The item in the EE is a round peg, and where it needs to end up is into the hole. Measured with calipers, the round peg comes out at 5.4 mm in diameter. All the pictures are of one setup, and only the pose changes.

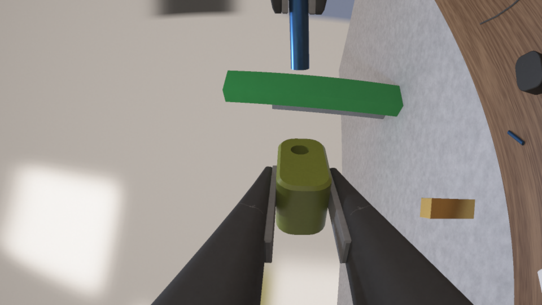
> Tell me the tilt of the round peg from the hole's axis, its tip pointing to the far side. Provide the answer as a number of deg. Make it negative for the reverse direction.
1

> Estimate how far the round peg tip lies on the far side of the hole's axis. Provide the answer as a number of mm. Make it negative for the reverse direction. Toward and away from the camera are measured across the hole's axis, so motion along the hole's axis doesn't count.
4
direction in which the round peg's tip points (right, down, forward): [0.05, 0.86, 0.51]

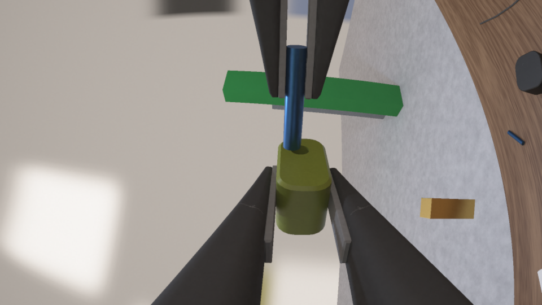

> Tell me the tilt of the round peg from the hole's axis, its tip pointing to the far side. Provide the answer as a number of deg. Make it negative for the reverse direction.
2

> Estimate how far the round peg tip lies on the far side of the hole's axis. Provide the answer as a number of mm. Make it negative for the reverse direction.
-3
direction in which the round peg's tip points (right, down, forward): [-0.01, 0.85, 0.53]

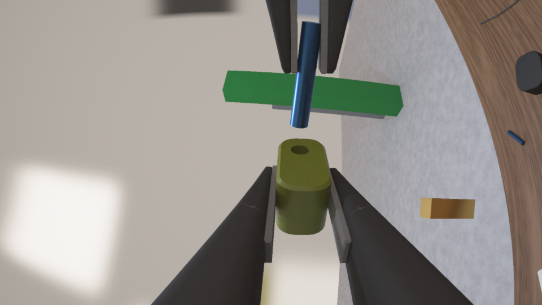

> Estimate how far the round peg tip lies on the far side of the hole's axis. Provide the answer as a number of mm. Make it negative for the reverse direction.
-1
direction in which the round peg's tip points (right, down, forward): [-0.08, 0.86, 0.51]

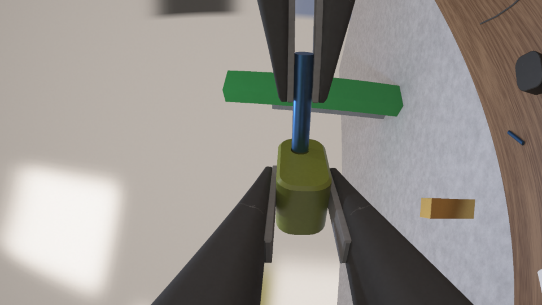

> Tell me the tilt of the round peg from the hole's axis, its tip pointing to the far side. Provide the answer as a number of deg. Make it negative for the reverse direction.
0

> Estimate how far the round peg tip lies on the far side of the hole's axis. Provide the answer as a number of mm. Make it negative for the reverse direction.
0
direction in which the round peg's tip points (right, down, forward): [0.00, 0.86, 0.50]

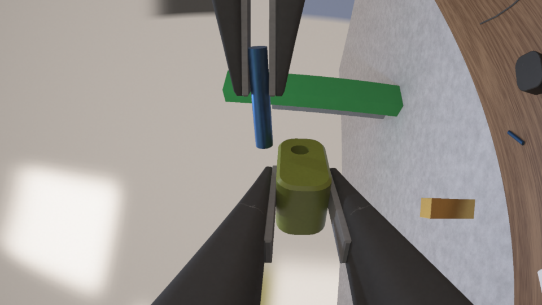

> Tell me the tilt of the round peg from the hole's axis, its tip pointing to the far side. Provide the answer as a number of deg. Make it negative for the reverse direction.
0

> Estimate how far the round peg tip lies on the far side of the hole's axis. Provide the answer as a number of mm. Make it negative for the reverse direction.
-1
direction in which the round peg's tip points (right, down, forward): [0.05, 0.86, 0.50]

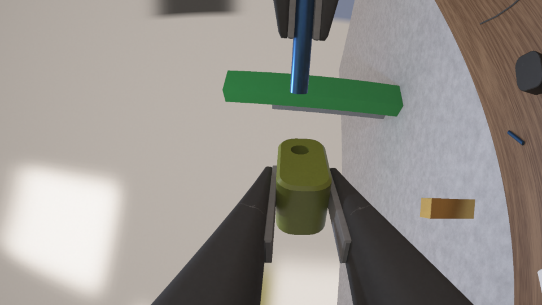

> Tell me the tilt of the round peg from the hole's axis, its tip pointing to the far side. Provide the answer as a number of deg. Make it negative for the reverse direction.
-1

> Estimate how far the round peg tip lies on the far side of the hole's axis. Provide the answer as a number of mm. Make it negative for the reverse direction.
4
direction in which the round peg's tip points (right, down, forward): [-0.04, 0.87, 0.49]

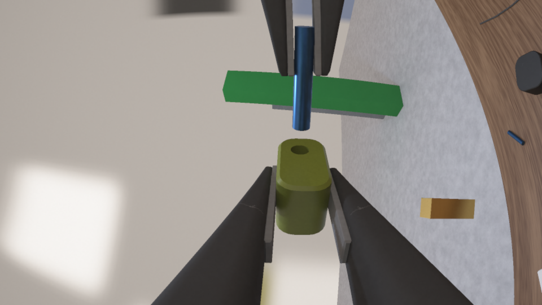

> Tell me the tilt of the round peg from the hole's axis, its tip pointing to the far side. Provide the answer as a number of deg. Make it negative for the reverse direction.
0

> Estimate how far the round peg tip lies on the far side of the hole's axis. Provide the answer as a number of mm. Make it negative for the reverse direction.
0
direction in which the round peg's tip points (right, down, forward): [0.00, 0.86, 0.50]
